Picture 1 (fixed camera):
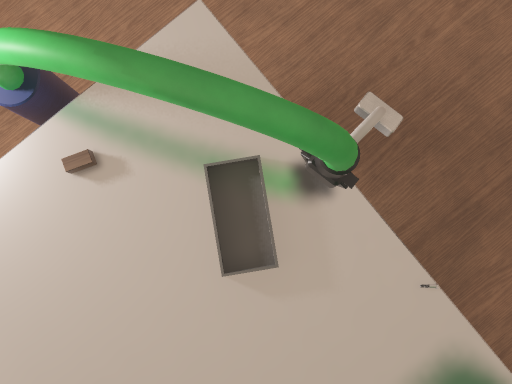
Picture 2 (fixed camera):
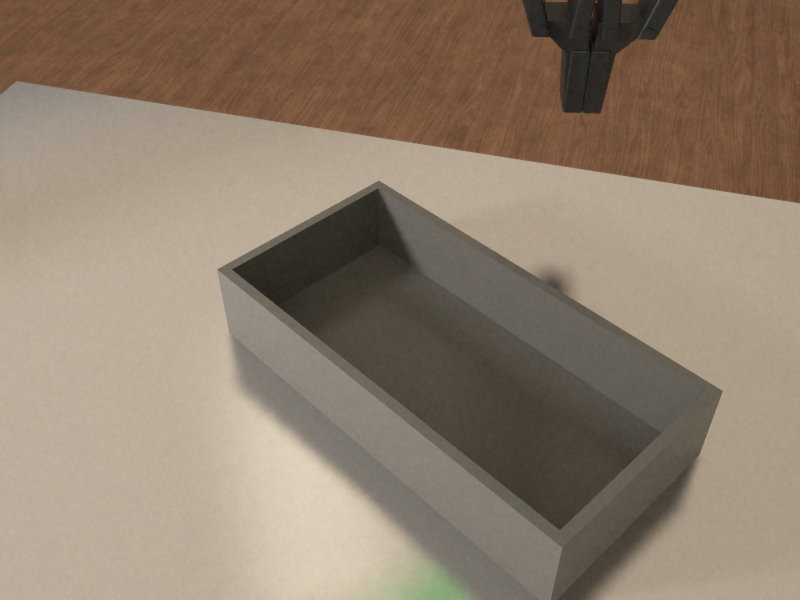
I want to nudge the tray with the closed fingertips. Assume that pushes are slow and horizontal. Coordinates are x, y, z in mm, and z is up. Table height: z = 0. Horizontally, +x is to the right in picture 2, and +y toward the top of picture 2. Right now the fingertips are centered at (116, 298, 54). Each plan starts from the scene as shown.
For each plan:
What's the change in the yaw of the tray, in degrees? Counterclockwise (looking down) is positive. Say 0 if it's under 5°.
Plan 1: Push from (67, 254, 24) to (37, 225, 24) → 17
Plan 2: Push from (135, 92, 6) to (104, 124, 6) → 0
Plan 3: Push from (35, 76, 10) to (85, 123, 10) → 19
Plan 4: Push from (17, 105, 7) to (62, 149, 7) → 20
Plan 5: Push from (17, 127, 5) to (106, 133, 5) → 31
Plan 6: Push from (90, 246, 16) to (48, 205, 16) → 20
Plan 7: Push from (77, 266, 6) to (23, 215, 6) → 26
